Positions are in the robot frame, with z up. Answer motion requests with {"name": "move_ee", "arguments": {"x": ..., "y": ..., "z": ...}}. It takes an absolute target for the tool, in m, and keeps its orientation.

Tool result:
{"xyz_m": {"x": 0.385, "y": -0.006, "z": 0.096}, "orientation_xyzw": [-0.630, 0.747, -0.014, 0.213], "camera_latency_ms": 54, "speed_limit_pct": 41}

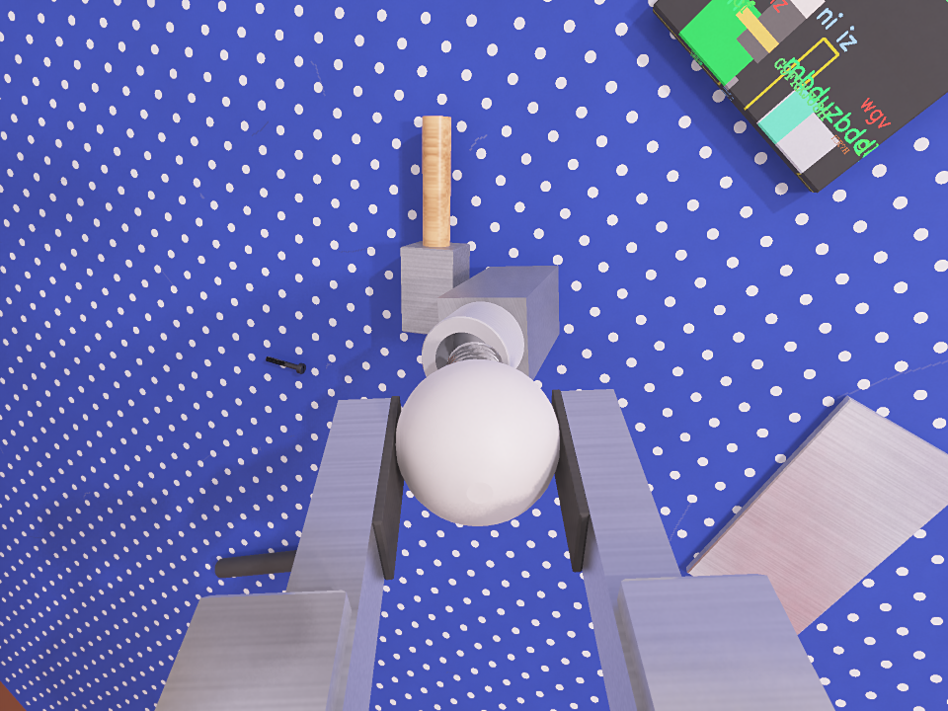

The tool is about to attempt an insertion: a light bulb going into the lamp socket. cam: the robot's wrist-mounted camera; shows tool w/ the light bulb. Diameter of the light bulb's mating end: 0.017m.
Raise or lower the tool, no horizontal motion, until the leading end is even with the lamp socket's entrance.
{"name": "move_ee", "arguments": {"x": 0.385, "y": -0.006, "z": 0.092}}
